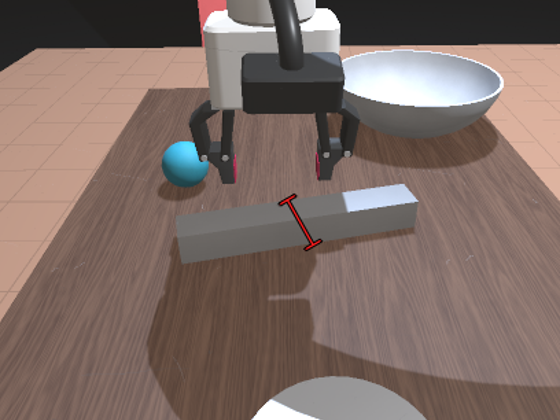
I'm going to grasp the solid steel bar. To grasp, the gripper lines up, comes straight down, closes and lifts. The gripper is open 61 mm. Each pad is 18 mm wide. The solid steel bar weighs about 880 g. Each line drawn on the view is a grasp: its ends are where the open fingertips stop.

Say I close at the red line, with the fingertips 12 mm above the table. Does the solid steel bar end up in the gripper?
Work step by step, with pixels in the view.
Open fingertips: [287, 199] and [313, 244]
Way in: clear.
The fingers overlap it by 11 mm from their tips.
Width at the pads: 27 mm
Once gripped, the pads press on it head-on.
Weight: about 880 g
Center of mass: [299, 221], 1 mm horizontally from the middle of where it's gripped
The pads can hold that.
Answer: Yes
